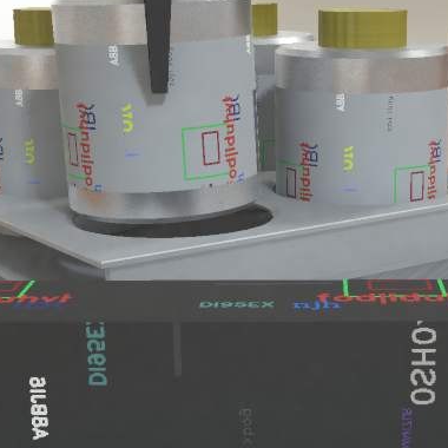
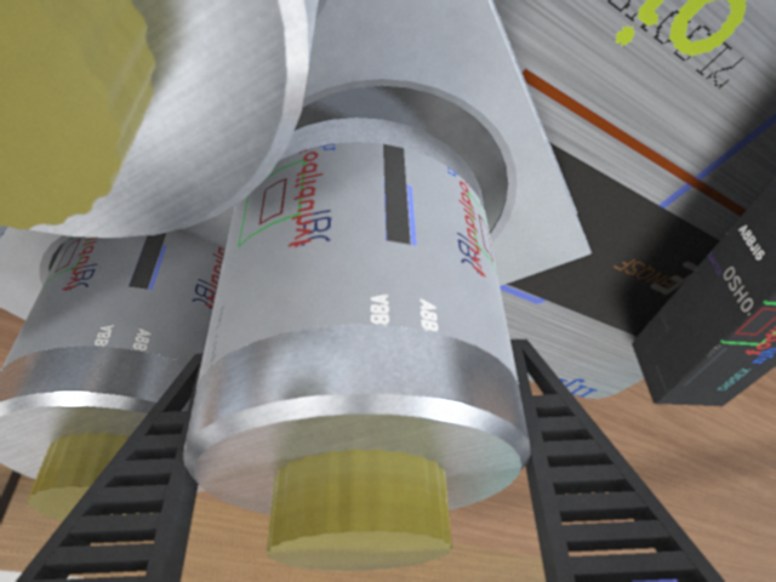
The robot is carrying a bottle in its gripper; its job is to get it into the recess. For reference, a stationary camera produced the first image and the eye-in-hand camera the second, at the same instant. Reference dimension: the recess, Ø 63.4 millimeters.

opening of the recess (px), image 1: (173, 213)
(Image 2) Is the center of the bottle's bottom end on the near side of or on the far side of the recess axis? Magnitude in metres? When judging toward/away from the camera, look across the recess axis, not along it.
0.0022 m to the far side
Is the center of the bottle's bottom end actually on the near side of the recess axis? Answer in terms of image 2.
no
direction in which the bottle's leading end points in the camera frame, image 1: [0.04, 0.97, 0.25]
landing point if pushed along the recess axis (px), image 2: (361, 210)
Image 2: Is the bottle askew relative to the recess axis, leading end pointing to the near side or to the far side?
near side
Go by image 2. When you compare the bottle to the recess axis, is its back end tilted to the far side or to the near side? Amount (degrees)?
2° to the far side
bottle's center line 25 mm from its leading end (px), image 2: (361, 296)
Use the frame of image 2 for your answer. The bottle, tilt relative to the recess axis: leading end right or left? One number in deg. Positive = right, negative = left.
0
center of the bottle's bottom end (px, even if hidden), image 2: (361, 216)
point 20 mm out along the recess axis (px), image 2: (384, 262)
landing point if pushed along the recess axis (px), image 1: (166, 210)
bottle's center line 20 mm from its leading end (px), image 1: (162, 141)
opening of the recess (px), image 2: (382, 204)
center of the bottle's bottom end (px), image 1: (166, 203)
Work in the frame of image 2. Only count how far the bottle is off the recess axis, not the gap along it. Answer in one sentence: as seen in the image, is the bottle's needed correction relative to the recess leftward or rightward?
Its needed correction is rightward.
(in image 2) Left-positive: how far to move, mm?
-5.3 mm
